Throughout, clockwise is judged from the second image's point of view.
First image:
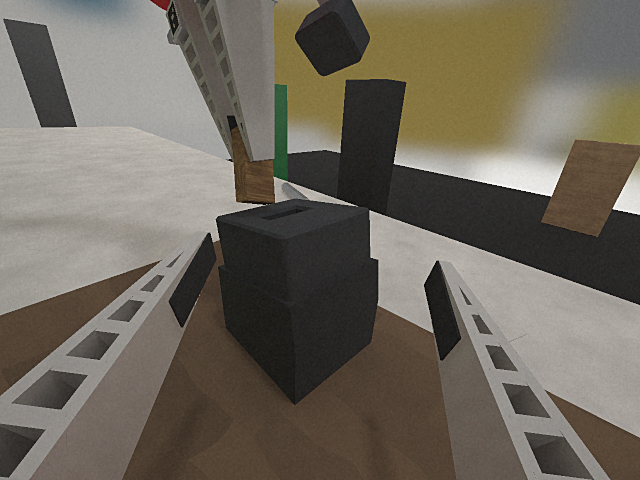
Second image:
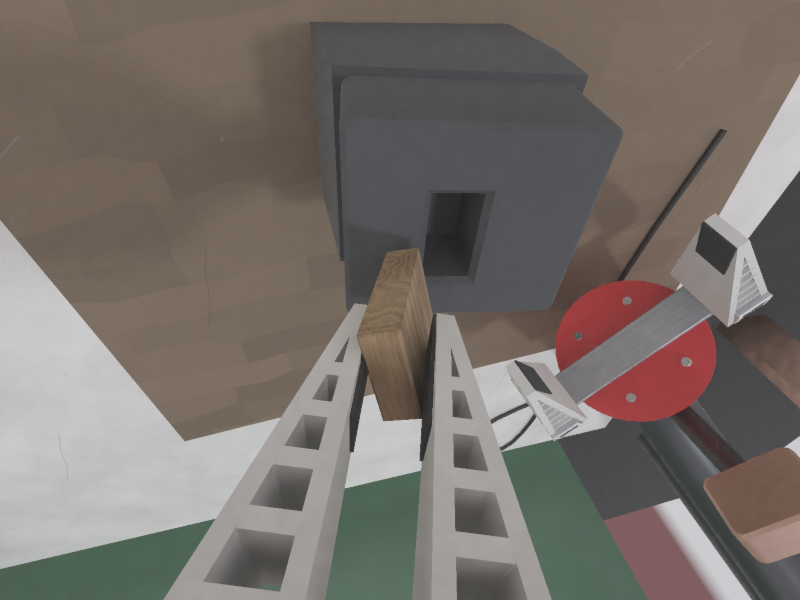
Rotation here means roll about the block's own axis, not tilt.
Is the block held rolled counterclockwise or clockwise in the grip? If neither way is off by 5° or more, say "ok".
counterclockwise
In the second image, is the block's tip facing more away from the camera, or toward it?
away
